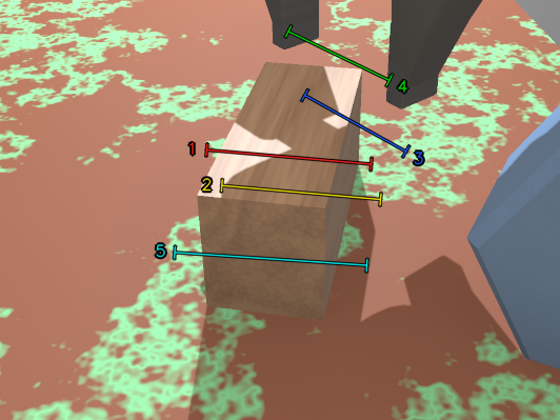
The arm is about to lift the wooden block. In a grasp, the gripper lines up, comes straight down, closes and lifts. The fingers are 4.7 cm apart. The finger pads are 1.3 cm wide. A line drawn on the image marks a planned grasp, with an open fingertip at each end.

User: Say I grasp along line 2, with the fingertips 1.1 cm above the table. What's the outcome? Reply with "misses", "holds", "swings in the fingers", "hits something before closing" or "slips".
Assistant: holds
